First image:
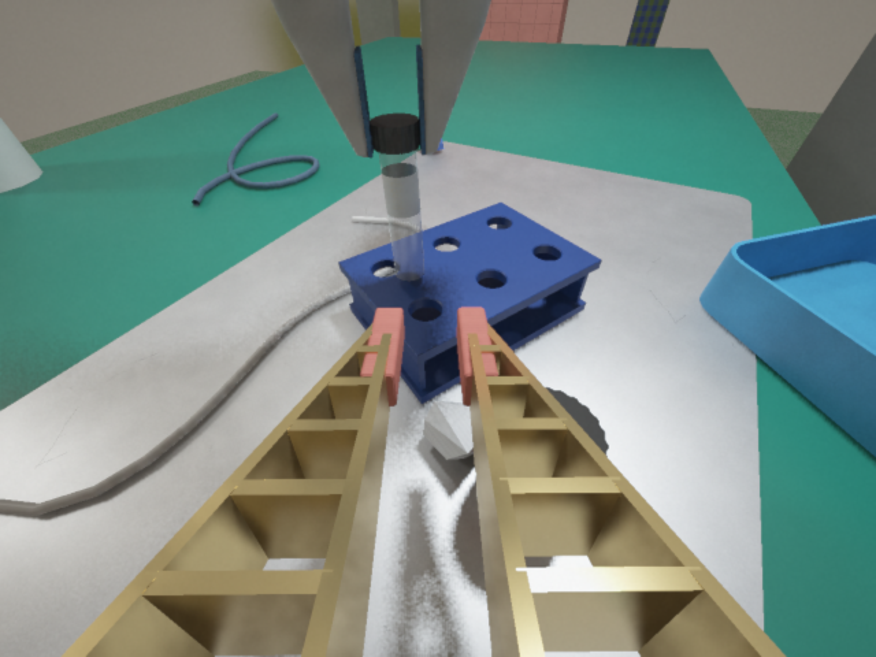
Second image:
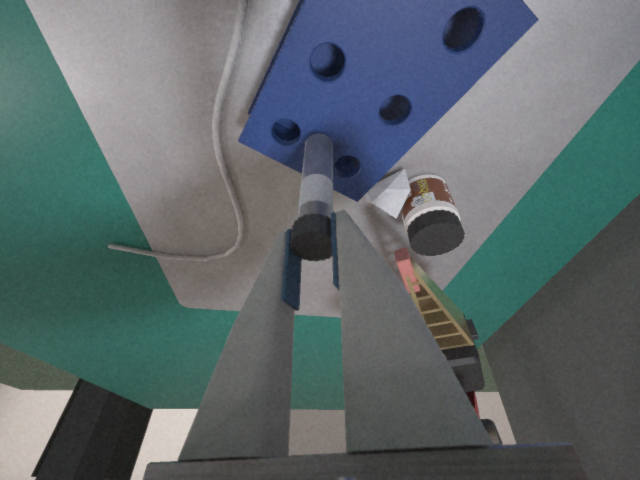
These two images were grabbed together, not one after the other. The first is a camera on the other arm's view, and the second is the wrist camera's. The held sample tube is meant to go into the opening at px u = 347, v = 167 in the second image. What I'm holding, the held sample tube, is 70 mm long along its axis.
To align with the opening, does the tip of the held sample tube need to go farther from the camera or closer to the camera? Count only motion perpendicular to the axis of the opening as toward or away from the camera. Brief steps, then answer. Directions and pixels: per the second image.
The second image: tip at (318, 145), opening at (347, 167)
The first image: tip at (410, 273), opening at (425, 308)
Let g be the gap along the axis, d the offset away from the second image's camera, and s the offset to the right in the second image
s ≈ -15.2 mm
In the second image it looks -13.1 mm out along the axis: 0.6 g + 0.8 d + 0.06 s = -13.1
In the first image it looks 18.2 mm out along the axis: 0.74 g - 0.62 d - 0.27 s = 18.2
Solving: g = 3.9 mm, d = -18.1 mm
Final answer: farther
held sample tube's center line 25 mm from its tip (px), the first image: (405, 229)
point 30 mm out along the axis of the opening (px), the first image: (422, 255)
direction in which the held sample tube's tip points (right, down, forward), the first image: [0.03, 0.70, 0.71]
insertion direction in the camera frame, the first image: [0.02, 0.70, 0.72]
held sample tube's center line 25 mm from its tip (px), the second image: (317, 174)
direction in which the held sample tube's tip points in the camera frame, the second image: [0.02, -0.76, 0.65]
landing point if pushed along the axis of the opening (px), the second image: (319, 141)
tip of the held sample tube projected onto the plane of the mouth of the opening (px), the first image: (410, 279)
